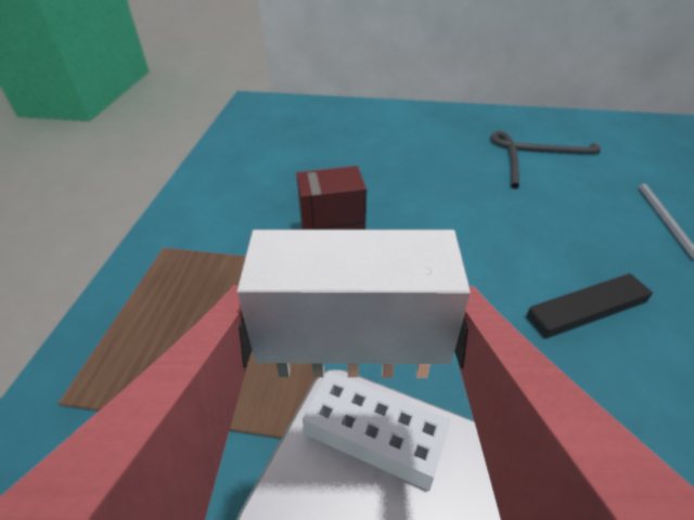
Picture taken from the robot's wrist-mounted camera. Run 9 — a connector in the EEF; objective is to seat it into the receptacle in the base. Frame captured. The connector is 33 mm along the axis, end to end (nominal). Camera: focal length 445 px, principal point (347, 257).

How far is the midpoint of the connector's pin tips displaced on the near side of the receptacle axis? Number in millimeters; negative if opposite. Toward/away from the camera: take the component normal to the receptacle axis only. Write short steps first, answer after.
Leading end at (353, 358), receptacle at (376, 419)
Gap along the axis ≈ 42.7 mm
Pushed straight in, it lands at (352, 437)
Its miss has a component of 19.8 px to the near side
Scale that way ≈ 3.1 px/mm
Offset = 19.8 / 3.1 = 6.4 mm
So: 6.4

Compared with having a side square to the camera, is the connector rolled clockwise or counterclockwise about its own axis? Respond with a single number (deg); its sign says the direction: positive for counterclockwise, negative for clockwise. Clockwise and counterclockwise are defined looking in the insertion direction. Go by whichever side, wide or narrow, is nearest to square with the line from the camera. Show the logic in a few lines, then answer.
Across its leading end, its midline runs from (281, 358) to (424, 359)
Square to the camera, that would run from (281, 358) to (424, 359)
So it's rolled about 0°
So: 0

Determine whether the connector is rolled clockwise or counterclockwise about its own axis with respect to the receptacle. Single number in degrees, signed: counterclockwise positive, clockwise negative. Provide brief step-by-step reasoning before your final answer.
Across its leading end, its midline runs from (281, 358) to (424, 359)
Matched to the receptacle, that would run from (290, 334) to (421, 384)
So it's rolled about 24° counterclockwise
So: 24

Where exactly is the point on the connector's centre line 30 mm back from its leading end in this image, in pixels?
(353, 270)

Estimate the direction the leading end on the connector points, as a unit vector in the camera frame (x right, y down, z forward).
[0.01, 0.73, 0.69]

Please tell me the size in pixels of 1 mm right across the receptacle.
3.2

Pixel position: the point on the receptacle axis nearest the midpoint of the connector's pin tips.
(383, 338)

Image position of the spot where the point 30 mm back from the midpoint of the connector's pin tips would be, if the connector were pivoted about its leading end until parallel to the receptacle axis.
(353, 270)
